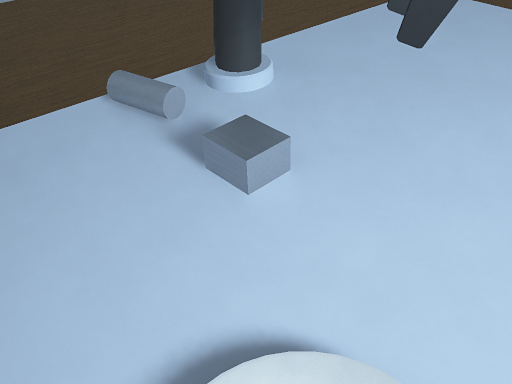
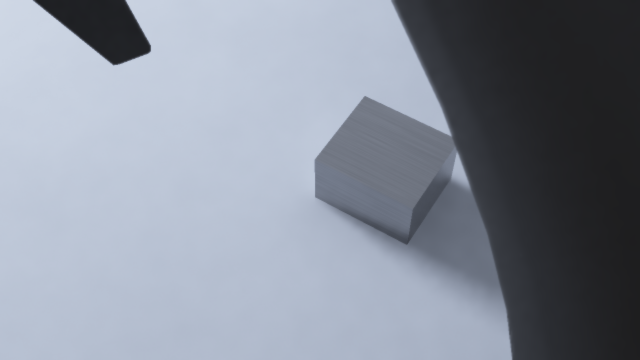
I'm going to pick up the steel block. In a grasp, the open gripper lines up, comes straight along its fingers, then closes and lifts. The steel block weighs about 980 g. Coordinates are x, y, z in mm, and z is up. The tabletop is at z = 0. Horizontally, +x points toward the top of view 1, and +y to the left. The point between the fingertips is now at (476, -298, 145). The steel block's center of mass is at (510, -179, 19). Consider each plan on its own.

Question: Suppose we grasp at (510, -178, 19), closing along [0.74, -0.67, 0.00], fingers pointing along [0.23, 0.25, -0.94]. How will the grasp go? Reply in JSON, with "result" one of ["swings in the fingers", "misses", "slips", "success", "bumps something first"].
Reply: {"result": "success"}

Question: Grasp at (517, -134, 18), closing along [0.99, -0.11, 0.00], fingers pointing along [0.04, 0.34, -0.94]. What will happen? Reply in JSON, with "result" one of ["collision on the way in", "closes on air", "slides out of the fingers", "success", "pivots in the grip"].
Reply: {"result": "slides out of the fingers"}

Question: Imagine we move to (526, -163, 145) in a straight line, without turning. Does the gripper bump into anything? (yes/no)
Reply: no

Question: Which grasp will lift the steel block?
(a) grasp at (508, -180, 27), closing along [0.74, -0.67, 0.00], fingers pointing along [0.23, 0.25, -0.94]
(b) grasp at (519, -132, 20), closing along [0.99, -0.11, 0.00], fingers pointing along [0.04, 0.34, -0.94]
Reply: (a)

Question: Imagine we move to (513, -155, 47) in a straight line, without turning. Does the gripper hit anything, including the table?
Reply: No.
